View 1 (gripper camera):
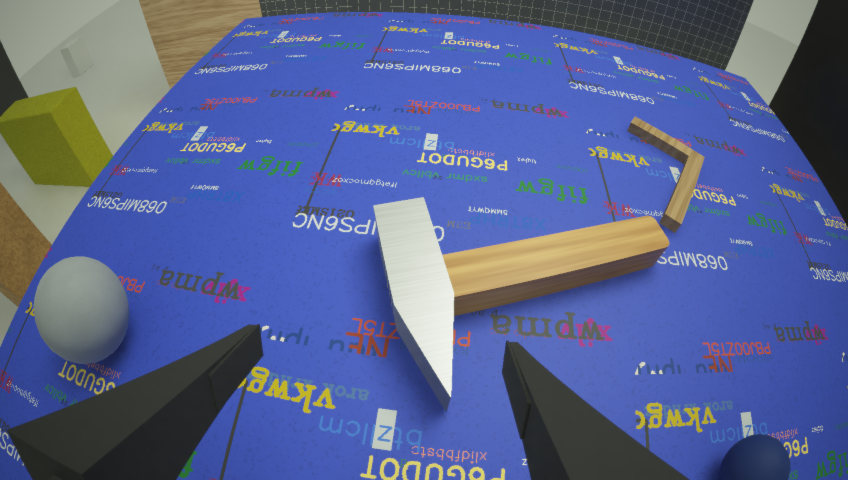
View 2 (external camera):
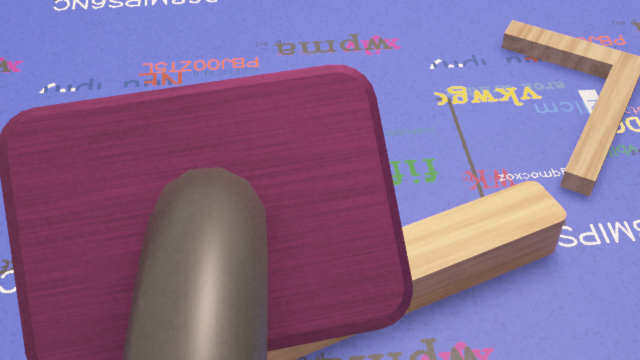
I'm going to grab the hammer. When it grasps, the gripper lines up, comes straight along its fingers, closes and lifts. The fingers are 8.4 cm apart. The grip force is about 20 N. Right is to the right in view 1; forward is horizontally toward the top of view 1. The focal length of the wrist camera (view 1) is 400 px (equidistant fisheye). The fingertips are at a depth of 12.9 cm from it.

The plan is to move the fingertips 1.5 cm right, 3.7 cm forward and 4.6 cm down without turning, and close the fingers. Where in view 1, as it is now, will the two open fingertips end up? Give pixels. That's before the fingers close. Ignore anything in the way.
[335, 309] and [508, 317]

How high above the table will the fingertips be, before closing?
3.5 cm

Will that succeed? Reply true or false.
false
